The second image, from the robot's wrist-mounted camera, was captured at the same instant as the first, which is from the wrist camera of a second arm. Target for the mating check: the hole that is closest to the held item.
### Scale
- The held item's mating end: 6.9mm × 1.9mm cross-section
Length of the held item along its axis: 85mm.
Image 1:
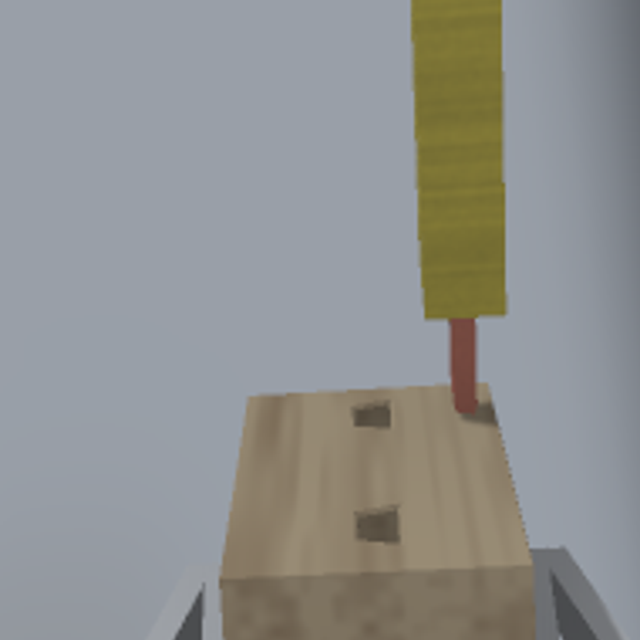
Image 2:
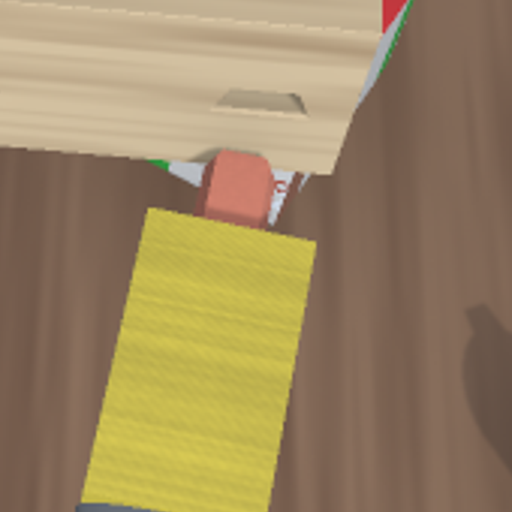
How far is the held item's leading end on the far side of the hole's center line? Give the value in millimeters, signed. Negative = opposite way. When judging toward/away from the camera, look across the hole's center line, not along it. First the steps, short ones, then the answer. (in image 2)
Image 2: leading end at [243, 158], hole at [262, 103]
Image 1: leading end at [463, 401], hole at [373, 414]
Let g be the gap along the axis, d the offset away from image 2's camera, and s the offset to the right in image 2
s ≈ -1.5 mm
In image 2 it looks 5.1 mm out along the axis: 0.78 g + 0.63 d = 5.1
In image 1 it looks 7.3 mm across the axis (right is positive): 0.99 d - 0.16 s = 7.3
Solving: g = 0.8 mm, d = 7.1 mm
=> 7.1
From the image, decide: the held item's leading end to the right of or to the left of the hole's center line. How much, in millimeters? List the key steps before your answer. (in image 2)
Leading end at [243, 158], hole at [262, 103]
Gap along the axis ≈ 0.8 mm
Pushed straight in, it lands at [243, 151]
Its miss has a component of 16.7 px to the left
Scale that way ≈ 10.89 px/mm
Offset = 16.7 / 10.89 = 1.5 mm
=> left, 1.5 mm
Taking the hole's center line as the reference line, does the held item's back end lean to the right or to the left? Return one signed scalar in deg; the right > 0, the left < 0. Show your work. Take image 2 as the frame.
Leading end at [243, 158]
30 mm back along its center line: [188, 424]
If it were straight, that would be at [234, 432]
The difference has a component of 45.9 px to the left
At about 11.44 px/mm, that's 45.9 / 11.44 = 4.0 mm
Its back end leans asin(4.0 / 30) = 8° that way, so its leading end points to the right
=> -8
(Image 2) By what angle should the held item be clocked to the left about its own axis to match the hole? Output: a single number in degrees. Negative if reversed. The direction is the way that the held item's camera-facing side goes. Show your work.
Across its leading end, its midline runs from [215, 152] to [271, 164]
Matched to the hole, that would run from [215, 153] to [271, 164]
So it's rolled about 1° to the right
=> 1
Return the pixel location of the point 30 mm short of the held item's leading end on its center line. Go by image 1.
[454, 27]
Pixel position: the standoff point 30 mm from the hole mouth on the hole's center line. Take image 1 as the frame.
[357, 36]
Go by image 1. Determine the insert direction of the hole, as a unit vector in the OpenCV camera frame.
[0.09, 0.94, 0.34]
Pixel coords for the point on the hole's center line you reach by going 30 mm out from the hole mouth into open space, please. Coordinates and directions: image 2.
[254, 383]
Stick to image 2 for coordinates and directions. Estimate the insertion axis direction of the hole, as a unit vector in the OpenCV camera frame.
[0.11, -0.90, 0.42]
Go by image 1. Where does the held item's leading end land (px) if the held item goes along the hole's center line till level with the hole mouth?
[464, 410]
